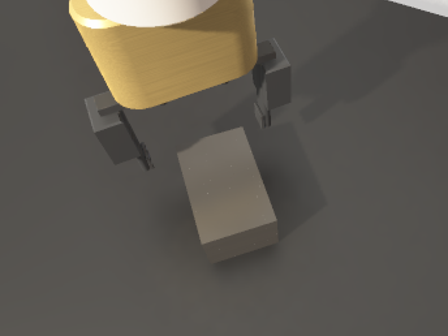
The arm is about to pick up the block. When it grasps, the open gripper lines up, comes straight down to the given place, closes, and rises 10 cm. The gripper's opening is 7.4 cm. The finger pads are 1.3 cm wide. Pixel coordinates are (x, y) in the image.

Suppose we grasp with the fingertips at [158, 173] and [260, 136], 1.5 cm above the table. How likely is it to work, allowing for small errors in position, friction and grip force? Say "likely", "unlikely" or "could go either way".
likely
